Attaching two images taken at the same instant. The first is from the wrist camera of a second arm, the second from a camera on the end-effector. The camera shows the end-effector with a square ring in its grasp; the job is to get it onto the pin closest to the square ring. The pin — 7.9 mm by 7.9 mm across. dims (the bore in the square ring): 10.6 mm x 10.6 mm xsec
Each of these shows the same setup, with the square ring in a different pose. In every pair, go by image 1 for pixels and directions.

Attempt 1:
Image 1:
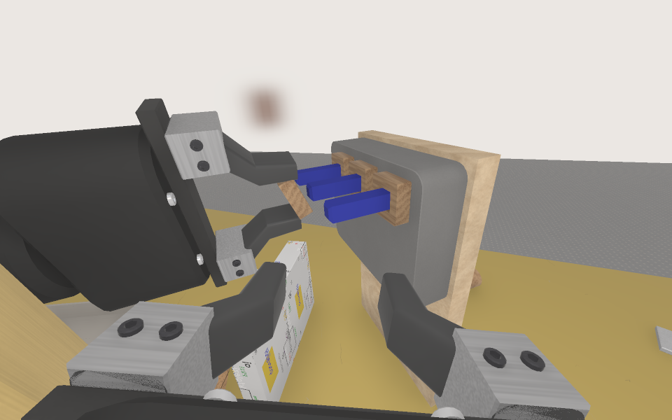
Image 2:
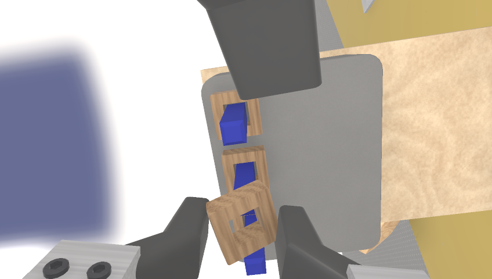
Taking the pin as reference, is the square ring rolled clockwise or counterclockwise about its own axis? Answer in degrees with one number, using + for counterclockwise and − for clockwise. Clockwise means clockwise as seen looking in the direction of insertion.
7.4

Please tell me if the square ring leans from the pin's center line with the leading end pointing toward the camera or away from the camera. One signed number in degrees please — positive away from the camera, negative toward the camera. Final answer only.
-9.1
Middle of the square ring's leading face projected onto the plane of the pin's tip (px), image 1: [307, 189]

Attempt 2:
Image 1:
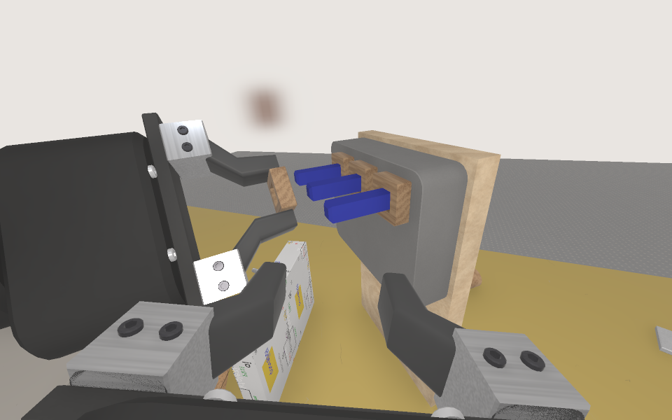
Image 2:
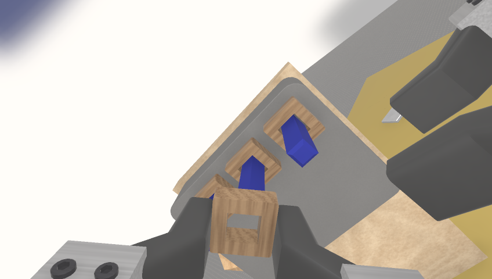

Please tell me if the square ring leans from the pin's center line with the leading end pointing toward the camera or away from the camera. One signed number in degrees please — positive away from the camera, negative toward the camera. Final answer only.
3.3
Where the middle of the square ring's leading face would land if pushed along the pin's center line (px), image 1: [307, 187]
